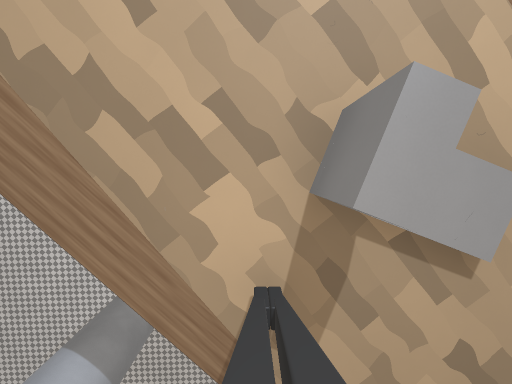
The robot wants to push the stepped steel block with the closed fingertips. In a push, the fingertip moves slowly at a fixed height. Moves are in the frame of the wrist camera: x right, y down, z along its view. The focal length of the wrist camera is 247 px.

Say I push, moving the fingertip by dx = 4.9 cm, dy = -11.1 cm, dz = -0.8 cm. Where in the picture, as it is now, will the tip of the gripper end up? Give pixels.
[350, 115]

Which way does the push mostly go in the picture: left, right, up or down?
up

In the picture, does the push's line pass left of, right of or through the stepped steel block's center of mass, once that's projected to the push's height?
Left of it

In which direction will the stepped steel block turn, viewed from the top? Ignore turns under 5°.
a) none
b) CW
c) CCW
b
